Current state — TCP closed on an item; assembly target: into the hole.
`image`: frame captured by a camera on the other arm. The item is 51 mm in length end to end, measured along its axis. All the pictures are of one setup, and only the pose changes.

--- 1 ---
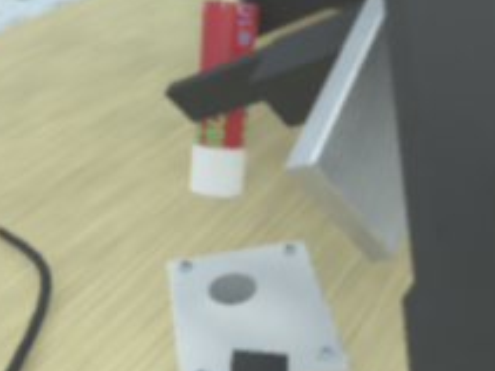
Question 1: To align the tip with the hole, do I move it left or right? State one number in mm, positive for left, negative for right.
-1.2

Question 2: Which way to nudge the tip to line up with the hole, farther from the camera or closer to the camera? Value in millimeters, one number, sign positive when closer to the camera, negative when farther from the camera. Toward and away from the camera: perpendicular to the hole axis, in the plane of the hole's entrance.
5.1

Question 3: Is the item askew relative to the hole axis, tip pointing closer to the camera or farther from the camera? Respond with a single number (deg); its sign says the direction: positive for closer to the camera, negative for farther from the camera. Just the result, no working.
19

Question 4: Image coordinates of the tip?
(216, 191)

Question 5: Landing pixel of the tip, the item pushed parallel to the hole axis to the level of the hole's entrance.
(227, 278)

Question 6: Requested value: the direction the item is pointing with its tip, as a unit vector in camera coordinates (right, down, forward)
[-0.12, 0.95, 0.30]

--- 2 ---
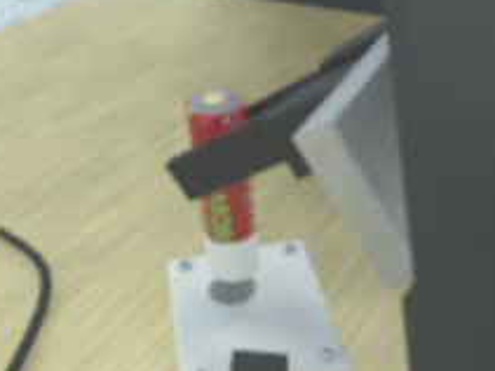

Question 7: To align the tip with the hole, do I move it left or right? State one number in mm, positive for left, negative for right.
1.3

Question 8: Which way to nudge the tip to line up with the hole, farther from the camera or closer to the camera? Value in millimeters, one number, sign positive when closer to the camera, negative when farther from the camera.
-7.4

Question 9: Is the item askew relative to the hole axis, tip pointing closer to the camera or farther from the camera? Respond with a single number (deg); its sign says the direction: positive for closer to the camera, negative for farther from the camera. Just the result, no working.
0

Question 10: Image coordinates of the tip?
(234, 266)

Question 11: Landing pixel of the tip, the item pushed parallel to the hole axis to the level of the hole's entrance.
(238, 303)

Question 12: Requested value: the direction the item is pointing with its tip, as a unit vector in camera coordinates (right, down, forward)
[0.03, 0.79, 0.61]

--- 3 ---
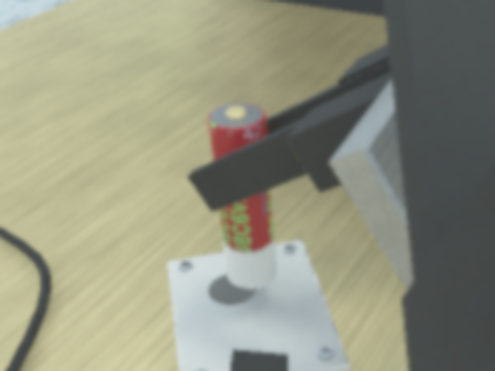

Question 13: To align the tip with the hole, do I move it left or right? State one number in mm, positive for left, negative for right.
6.2

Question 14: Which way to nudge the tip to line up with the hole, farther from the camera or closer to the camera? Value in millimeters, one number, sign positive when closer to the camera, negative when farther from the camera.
-5.0

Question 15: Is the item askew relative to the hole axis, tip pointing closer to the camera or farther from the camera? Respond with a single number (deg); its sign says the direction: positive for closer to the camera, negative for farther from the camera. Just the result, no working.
0

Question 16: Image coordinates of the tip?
(252, 273)

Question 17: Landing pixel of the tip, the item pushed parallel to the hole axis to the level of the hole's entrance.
(254, 296)

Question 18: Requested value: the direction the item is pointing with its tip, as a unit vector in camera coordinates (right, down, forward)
[0.03, 0.79, 0.61]

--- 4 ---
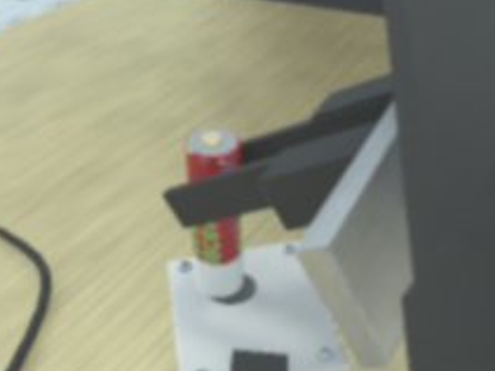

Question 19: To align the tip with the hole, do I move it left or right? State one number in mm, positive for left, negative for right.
-3.7

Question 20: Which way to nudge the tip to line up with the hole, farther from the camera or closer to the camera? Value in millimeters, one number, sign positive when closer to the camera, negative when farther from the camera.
3.2

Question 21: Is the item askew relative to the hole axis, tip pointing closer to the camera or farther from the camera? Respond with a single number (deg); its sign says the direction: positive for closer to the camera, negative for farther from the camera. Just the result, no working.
-5

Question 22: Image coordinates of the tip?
(219, 281)

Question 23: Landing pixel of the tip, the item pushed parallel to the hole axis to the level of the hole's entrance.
(219, 283)

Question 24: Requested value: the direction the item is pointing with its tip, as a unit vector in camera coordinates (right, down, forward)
[-0.05, 0.75, 0.66]

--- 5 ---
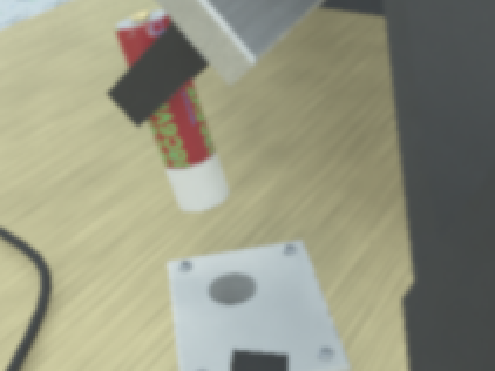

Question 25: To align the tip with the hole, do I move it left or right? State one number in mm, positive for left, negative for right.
-4.6

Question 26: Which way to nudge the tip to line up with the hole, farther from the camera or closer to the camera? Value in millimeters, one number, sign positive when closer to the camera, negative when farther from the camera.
3.8

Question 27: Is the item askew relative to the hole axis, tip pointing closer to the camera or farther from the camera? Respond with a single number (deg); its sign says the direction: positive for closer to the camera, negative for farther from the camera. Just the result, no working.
8

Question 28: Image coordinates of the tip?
(204, 199)

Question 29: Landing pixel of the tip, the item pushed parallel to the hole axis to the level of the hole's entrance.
(216, 282)

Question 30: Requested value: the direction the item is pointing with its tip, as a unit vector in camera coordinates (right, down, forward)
[0.23, 0.83, 0.52]

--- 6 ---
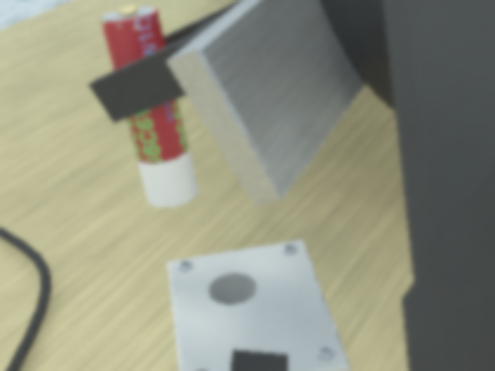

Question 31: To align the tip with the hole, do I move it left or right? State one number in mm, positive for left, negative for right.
-12.9

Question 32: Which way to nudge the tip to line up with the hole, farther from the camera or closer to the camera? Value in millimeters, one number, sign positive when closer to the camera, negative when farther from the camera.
8.5

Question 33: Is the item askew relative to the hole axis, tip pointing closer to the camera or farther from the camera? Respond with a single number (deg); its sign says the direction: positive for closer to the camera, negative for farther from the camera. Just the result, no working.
8

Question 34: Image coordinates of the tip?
(173, 196)

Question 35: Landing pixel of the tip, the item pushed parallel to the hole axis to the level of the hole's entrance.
(187, 277)

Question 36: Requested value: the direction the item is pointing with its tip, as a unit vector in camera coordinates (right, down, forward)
[0.12, 0.85, 0.51]

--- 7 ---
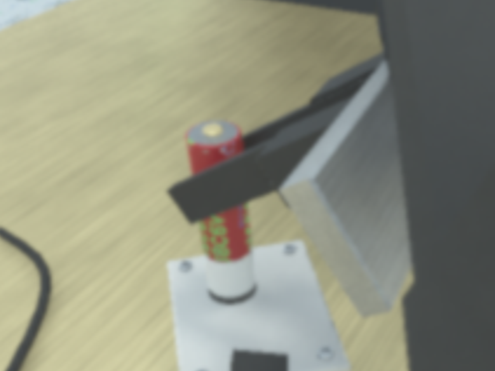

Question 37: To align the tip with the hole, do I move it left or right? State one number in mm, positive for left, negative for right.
0.0

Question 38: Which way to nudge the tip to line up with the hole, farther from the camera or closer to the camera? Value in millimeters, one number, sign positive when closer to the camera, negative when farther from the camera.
0.0

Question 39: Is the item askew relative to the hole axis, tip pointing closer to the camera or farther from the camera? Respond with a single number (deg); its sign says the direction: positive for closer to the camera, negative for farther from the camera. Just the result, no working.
0

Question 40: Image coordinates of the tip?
(231, 282)

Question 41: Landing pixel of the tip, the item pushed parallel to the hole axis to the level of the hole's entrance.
(232, 288)

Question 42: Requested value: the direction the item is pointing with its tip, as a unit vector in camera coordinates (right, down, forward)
[0.03, 0.79, 0.61]

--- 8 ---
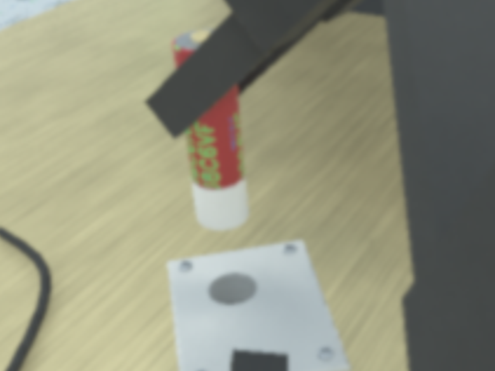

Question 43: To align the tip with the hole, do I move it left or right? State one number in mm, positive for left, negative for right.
-0.2

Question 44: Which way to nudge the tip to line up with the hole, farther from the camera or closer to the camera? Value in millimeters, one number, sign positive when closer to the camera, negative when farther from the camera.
0.1

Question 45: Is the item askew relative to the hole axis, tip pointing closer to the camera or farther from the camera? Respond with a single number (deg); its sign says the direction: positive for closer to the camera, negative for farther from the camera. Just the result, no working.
0

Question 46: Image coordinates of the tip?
(223, 216)

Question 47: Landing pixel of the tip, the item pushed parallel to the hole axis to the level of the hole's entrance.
(232, 288)

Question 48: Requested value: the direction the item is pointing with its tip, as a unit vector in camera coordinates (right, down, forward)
[0.02, 0.79, 0.61]
